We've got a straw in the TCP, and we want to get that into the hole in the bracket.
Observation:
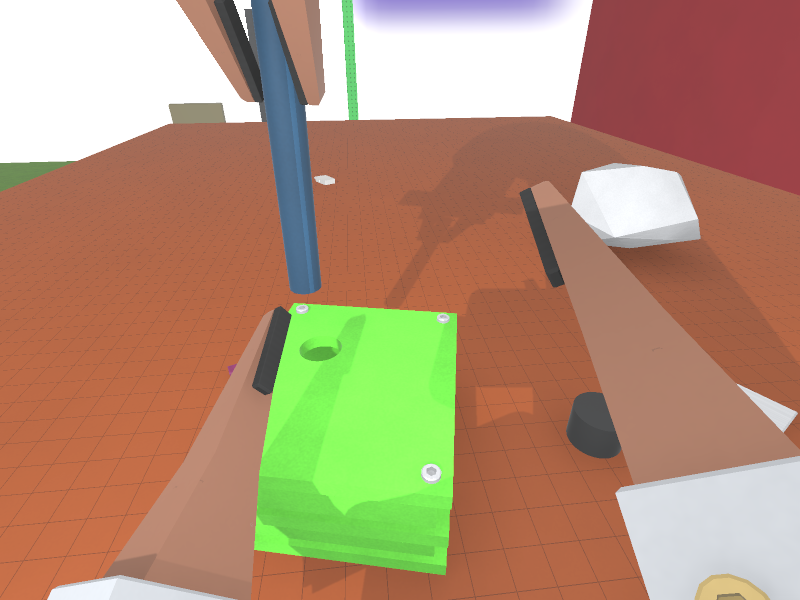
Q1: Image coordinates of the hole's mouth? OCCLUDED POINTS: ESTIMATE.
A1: (320, 348)
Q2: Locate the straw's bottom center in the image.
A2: (305, 286)
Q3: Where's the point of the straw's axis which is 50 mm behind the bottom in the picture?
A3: (287, 122)
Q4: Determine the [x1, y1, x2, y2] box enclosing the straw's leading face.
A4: [289, 278, 321, 294]
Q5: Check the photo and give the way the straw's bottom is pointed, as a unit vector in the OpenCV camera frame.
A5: [-0.02, 0.85, 0.53]
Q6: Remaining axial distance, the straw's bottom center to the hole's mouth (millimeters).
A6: 26 mm
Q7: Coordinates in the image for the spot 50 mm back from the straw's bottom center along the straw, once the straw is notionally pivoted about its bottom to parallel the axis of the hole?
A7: (283, 121)
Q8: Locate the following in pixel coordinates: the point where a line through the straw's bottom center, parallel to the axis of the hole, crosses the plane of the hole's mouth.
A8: (314, 349)
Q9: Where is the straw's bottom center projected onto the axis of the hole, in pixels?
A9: (312, 284)
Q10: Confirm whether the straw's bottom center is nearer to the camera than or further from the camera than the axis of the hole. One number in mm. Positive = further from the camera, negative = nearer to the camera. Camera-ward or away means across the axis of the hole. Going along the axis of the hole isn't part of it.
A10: 0
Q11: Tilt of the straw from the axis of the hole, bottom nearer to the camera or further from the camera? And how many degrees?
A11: further, 2°
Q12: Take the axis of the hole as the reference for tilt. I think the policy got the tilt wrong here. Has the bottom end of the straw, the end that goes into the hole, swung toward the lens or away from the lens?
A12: away
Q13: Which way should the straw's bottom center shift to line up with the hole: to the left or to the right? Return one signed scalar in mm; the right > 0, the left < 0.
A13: 2
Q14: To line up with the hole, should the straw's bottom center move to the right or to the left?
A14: right
